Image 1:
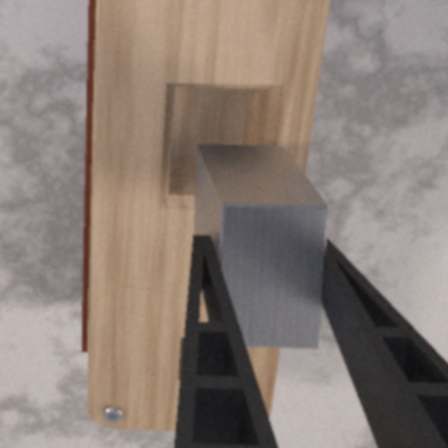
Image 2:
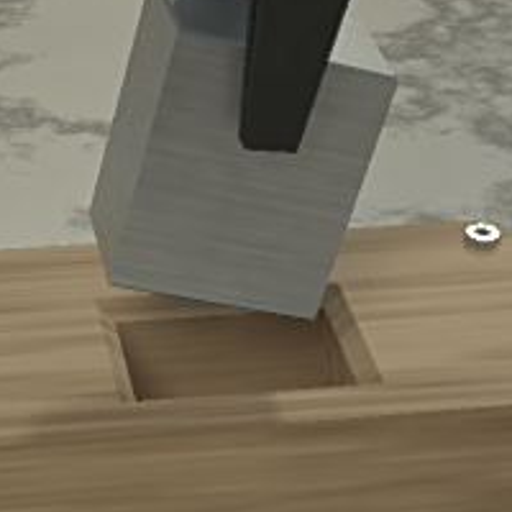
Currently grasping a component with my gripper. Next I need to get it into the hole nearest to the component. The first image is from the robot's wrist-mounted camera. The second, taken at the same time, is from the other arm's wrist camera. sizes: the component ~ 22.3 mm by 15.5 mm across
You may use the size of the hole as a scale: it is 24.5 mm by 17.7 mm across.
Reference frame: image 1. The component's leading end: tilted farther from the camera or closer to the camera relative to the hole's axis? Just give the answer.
Farther

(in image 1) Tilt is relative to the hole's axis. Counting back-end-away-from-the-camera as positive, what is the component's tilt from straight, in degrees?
-14 degrees

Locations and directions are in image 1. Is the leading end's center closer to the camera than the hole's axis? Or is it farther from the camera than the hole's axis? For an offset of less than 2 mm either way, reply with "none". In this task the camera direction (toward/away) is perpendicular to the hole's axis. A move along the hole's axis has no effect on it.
Farther

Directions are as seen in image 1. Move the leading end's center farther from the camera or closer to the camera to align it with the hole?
Closer

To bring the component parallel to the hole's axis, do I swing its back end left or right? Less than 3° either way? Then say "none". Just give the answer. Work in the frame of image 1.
Left

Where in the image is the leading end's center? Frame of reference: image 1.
x=237, y=203

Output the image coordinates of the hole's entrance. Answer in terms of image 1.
x=219, y=149

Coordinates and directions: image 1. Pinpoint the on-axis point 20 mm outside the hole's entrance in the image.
x=237, y=218

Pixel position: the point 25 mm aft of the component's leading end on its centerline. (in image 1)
x=268, y=271

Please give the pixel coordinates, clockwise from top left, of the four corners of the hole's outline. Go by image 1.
x=176, y=92, x=272, y=94, x=259, y=203, x=169, y=201

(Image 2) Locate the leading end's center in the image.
x=199, y=268

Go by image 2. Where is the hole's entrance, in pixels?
x=235, y=339

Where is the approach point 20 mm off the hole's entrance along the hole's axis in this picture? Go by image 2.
x=241, y=171

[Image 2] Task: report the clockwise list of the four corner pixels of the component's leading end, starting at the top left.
x=87, y=215, x=282, y=251, x=313, y=322, x=107, y=287

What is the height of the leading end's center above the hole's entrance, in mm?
10 mm

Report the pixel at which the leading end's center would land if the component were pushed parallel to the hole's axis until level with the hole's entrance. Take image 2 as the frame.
x=197, y=352

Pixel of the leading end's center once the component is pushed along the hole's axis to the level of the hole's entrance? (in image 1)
x=228, y=169
